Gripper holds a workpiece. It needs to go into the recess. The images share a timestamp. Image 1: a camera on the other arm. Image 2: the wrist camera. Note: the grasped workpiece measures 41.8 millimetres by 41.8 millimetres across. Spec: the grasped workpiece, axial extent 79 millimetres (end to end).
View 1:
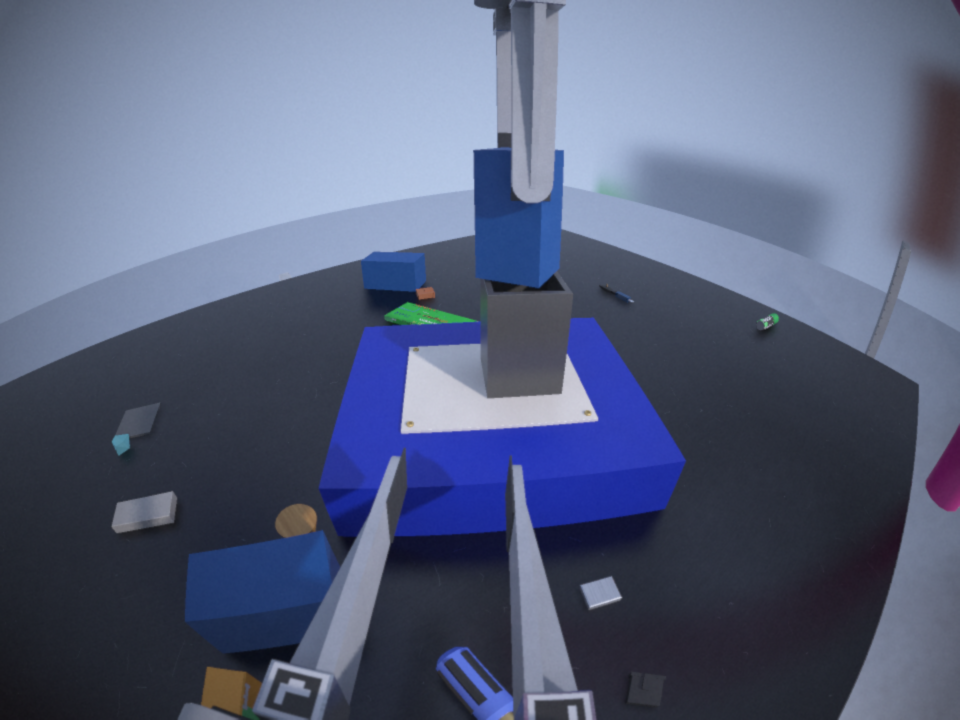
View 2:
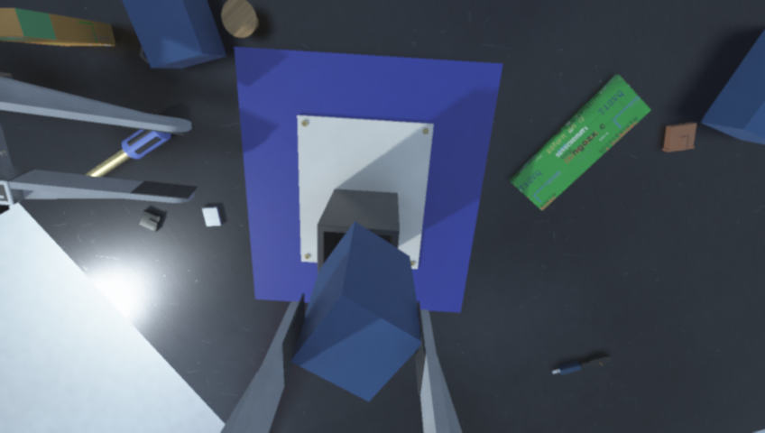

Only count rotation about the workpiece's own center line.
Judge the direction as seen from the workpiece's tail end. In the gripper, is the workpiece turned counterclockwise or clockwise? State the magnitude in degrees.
32° clockwise
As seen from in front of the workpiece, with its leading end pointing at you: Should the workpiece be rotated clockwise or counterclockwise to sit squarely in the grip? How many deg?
32° clockwise
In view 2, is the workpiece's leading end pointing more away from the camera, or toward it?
Away
